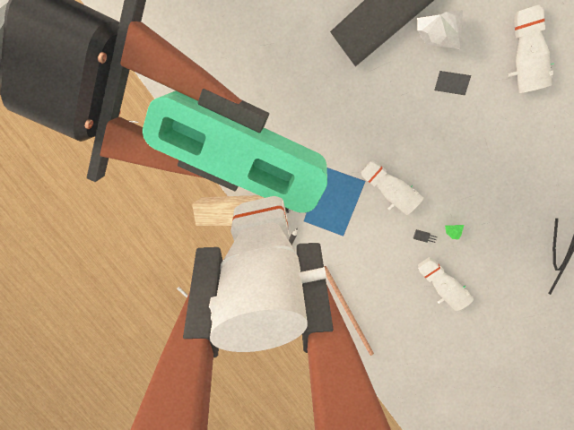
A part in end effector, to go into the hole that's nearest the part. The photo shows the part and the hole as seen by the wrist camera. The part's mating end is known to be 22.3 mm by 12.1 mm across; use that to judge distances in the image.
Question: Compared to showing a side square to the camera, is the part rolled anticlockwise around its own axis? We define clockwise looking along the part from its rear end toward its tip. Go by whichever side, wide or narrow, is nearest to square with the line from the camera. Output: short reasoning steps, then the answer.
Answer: Across its tip, its midline runs from [243, 212] to [279, 204]
Square to the camera, that would run from [242, 207] to [279, 208]
So it's rolled about 16° anticlockwise
So: yes
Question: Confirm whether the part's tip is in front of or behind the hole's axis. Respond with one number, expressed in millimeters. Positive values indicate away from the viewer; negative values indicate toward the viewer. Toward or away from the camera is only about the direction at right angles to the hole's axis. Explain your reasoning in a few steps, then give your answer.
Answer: Tip at [260, 208], hole at [271, 176]
Gap along the axis ≈ 24.1 mm
Pushed straight in, it lands at [267, 188]
Its miss has a component of 12.4 px away from the viewer
Scale that way ≈ 1.81 px/mm
Offset = 12.4 / 1.81 = 6.9 mm
So: +6.9
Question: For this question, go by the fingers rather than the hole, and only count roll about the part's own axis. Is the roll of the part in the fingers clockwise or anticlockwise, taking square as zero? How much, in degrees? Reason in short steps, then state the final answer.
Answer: Across its tip, its midline runs from [243, 212] to [279, 204]
Square in the fingers, that would run from [242, 208] to [279, 207]
So it's rolled about 12° anticlockwise
So: 12° anticlockwise
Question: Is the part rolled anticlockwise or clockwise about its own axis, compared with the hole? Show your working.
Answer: Across its tip, its midline runs from [243, 212] to [279, 204]
Matched to the hole, that would run from [243, 201] to [278, 214]
So it's rolled about 37° anticlockwise
So: anticlockwise
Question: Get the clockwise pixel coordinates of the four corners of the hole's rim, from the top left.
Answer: [255, 157], [296, 175], [286, 195], [246, 178]
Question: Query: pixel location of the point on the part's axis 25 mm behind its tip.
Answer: [260, 237]
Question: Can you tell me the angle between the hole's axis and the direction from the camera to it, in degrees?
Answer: 21
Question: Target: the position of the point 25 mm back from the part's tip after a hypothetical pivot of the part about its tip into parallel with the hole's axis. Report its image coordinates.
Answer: [251, 234]
